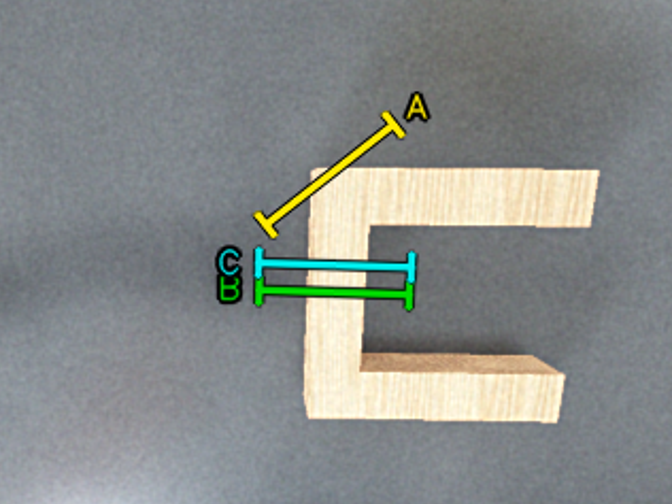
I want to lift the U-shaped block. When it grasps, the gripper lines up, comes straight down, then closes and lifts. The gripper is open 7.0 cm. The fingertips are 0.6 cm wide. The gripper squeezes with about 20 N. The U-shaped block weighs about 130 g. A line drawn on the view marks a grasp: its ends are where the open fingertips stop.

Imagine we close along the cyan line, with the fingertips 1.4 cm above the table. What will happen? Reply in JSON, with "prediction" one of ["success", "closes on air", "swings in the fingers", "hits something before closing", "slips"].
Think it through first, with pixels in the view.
Open fingertips: (258, 262) and (411, 267)
Way in: clear.
The fingers overlap it by 1.8 cm from their tips.
Width at the pads: 2.2 cm
Once gripped, the pads press on it head-on.
Weight: about 130 g
Center of mass: (411, 295), 3.8 cm horizontally from the middle of where it's gripped
The pads can hold that.
Answer: {"prediction": "success"}
